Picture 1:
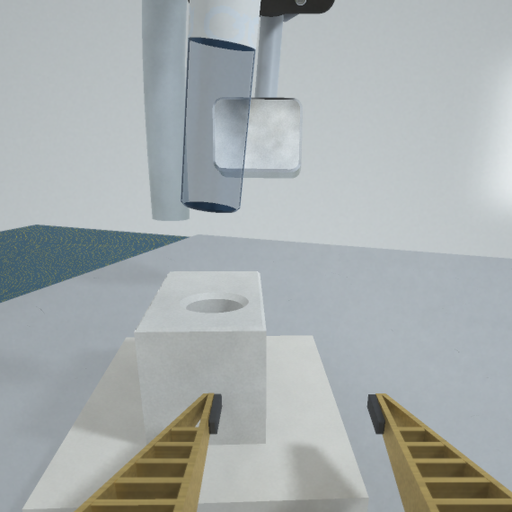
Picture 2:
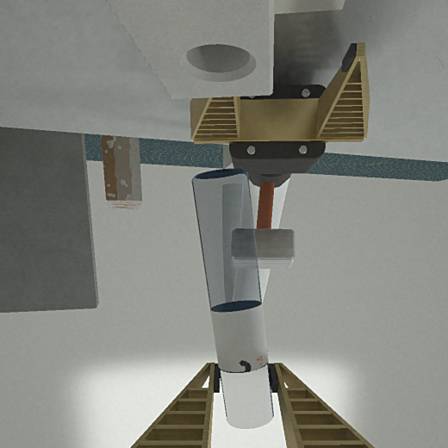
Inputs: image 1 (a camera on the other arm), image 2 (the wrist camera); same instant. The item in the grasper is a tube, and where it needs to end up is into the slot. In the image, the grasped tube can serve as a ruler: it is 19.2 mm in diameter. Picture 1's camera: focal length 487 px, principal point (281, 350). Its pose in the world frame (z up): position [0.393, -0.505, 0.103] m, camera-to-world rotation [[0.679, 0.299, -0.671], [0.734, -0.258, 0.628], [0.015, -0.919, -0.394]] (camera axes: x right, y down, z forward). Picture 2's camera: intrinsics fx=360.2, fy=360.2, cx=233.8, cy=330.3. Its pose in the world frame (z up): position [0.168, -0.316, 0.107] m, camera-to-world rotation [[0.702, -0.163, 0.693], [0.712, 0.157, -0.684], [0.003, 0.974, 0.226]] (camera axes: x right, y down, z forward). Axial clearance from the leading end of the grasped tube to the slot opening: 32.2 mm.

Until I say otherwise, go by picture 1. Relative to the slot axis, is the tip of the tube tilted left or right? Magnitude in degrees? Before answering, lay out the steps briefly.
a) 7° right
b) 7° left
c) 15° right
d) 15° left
Tip at (210, 207)
50 mm back along its center line: (223, 25)
If it were straight, that would be at (203, 25)
The difference has a component of 20.4 px right
At about 3.57 px/mm, that's 20.4 / 3.57 = 5.7 mm
Its tail end leans asin(5.7 / 50) = 7° that way, so its tip points left
Answer: b

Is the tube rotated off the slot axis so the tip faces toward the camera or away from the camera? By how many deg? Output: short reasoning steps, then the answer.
Tip at (210, 207)
50 mm back along its center line: (223, 25)
If it were straight, that would be at (203, 25)
The difference has a component of 2.1 px toward the camera
At about 0.76 px/mm, that's 2.1 / 0.76 = 2.8 mm
Its tail end leans asin(2.8 / 50) = 3° that way, so its tip points away from the camera
Answer: away, 3°
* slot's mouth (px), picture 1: (214, 301)
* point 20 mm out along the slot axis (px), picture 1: (212, 244)
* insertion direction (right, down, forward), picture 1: [-0.01, 0.92, 0.39]
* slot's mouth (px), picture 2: (218, 64)
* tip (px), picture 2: (219, 174)
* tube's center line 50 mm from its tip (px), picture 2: (237, 317)
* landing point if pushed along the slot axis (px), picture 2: (218, 64)
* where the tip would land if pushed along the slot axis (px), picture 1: (214, 301)
